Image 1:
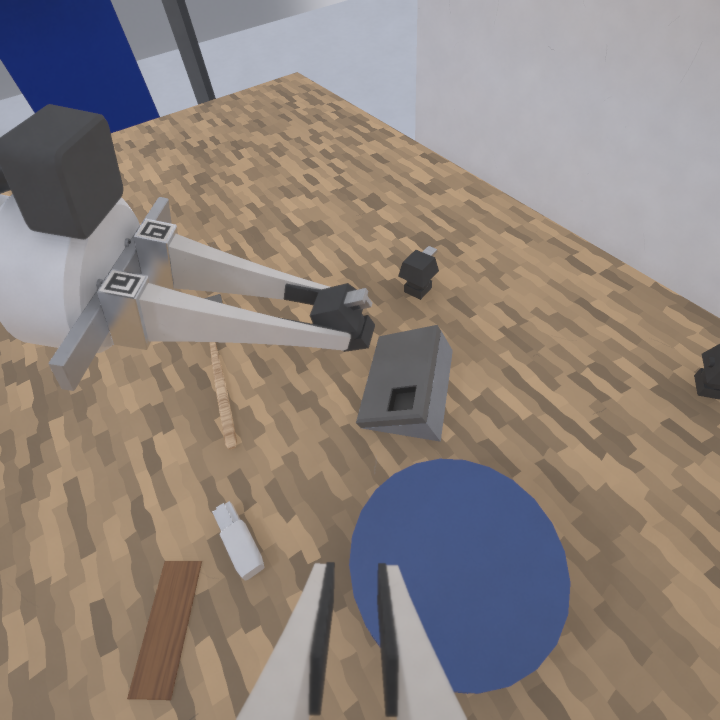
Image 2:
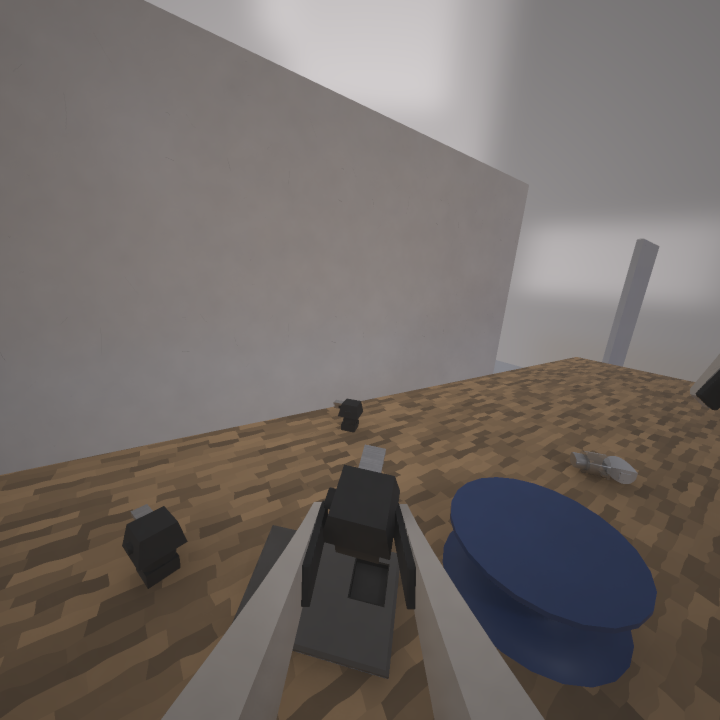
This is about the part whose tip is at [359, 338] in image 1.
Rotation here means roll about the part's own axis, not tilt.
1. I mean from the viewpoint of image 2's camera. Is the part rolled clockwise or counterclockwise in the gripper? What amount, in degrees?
13° clockwise
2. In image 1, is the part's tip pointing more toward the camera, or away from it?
Away
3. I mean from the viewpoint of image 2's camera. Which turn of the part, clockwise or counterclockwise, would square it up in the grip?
Counterclockwise
